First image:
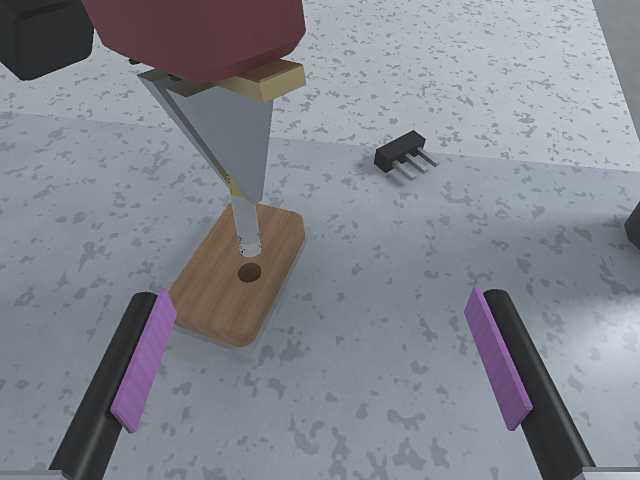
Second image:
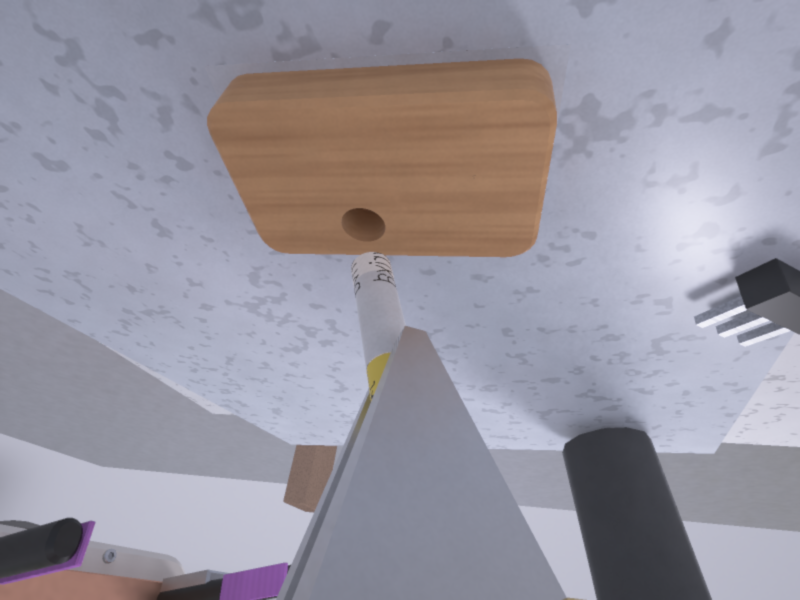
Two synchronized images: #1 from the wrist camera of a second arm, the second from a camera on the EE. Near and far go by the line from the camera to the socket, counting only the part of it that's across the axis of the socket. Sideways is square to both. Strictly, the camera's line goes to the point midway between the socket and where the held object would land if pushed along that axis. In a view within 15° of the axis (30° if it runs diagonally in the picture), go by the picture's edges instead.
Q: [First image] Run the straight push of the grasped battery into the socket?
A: Not yet. Swing the grasped battery's back end 9° to the left and 17° toward the viewer, pivoting on its tip. Shift the grasped battery 4.2 mm to the left and 1.7 mm toward the viewer. Then push it straight in.
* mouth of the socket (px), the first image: [249, 272]
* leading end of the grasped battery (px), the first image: [251, 251]
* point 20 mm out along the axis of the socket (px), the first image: [240, 249]
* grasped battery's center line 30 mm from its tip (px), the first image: [242, 196]
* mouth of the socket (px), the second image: [363, 225]
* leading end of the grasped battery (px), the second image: [370, 266]
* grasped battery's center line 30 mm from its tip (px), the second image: [388, 356]
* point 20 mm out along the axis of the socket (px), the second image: [349, 279]
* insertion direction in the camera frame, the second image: [0.13, -0.78, 0.61]
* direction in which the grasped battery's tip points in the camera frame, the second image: [-0.17, -0.70, 0.69]
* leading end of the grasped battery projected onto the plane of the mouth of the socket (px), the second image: [378, 230]
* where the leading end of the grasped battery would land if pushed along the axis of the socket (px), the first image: [256, 267]
